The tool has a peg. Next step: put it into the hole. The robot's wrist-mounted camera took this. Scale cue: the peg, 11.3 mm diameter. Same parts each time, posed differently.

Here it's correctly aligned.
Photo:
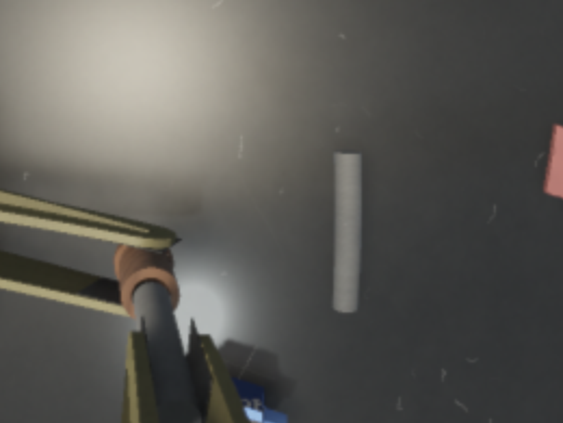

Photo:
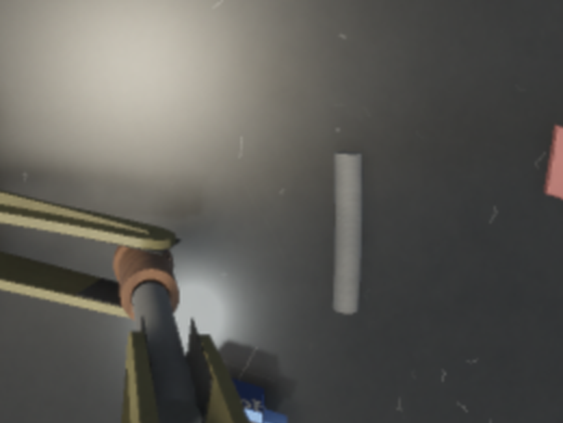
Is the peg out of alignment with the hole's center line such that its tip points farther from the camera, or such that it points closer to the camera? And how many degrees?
Farther, 0.1 deg
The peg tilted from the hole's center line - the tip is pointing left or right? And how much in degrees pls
Left, 0.3 deg
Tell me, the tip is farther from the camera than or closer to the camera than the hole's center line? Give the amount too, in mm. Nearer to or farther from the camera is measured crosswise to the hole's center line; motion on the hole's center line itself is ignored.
0 mm
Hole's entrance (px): (150, 297)
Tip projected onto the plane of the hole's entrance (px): (150, 297)
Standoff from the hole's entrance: 2 mm

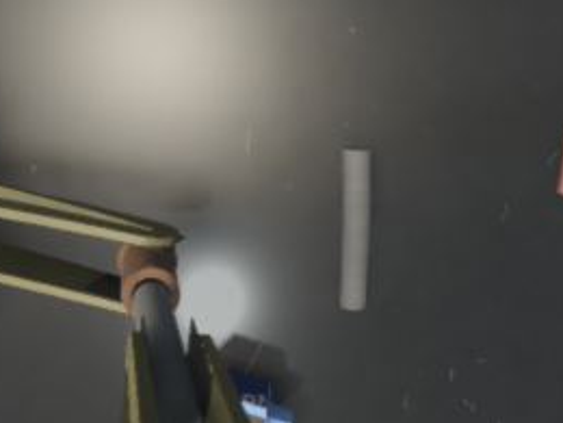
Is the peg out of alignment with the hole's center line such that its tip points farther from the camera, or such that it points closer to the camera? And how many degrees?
Farther, 1.6 deg
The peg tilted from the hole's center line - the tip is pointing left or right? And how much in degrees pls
Left, 2.4 deg
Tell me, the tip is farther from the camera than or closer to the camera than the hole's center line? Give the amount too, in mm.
0 mm
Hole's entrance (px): (151, 295)
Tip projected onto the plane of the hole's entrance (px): (151, 295)
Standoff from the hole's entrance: 3 mm
